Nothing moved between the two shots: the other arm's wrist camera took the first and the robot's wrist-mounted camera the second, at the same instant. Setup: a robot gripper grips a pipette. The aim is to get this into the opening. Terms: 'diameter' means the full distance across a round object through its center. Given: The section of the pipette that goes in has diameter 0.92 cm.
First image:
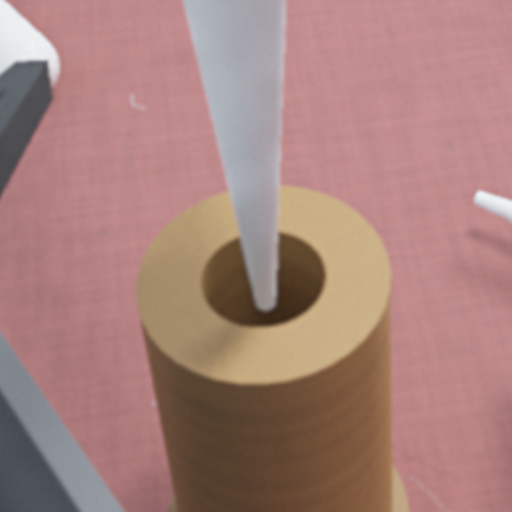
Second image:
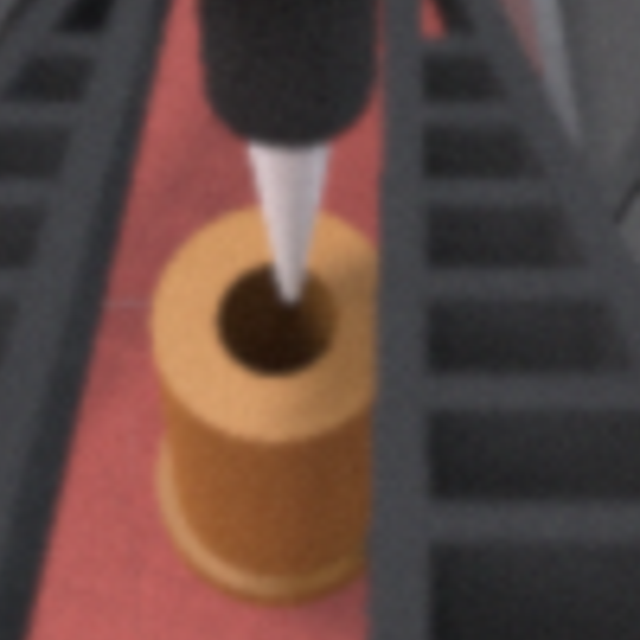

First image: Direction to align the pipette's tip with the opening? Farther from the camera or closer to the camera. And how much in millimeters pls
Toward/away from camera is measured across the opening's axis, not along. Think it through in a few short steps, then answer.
The first image: tip at (265, 302), opening at (264, 277)
The second image: tip at (291, 291), opening at (277, 319)
Let g be the gap along the axis, d the offset away from the first image's camera, and s the offset to the right in the first image
s ≈ -0.1 mm
In the first image it looks -2.4 mm out along the axis: 0.64 g + 0.77 d = -2.4
In the second image it looks 2.8 mm out along the axis: 0.39 g - 0.82 d + 0.41 s = 2.8
Solving: g = 0.3 mm, d = -3.3 mm
Answer: Farther, 3.3 mm
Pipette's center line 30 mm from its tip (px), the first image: (243, 81)
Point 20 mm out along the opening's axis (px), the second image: (275, 235)
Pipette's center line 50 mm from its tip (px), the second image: (289, 48)
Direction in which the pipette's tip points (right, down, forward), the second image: [-0.04, 0.57, 0.82]
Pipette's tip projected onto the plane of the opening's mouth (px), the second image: (291, 292)
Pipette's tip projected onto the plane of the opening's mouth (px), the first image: (265, 303)

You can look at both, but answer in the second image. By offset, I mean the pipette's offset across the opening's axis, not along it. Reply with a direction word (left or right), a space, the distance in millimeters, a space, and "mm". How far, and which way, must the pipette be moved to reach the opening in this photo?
left 1.5 mm
